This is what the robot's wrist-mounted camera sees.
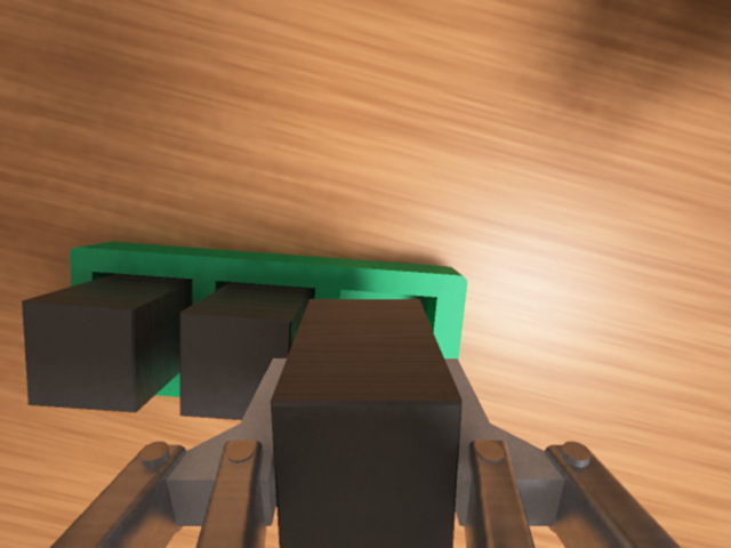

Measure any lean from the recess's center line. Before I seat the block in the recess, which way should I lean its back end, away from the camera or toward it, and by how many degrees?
Toward the camera, by 4.6 degrees.
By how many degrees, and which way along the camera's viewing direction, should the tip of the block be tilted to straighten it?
4.6° away from the camera
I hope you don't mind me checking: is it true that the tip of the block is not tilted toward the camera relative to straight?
No
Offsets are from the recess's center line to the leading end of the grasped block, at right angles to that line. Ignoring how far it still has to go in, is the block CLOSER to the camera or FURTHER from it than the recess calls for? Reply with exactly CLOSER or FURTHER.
CLOSER
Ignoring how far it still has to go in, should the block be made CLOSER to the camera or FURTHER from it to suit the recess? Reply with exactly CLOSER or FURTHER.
FURTHER
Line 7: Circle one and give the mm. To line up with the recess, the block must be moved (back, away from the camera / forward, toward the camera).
Back, away from the camera, 8 mm
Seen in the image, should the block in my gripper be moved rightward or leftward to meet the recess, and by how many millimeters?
Rightward, 7 mm
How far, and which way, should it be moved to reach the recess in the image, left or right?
7 mm right
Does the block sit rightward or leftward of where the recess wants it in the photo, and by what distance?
Leftward, 7 mm
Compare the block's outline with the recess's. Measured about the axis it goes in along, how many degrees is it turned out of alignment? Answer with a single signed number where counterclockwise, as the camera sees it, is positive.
+4.3 degrees
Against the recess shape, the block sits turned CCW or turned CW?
CCW
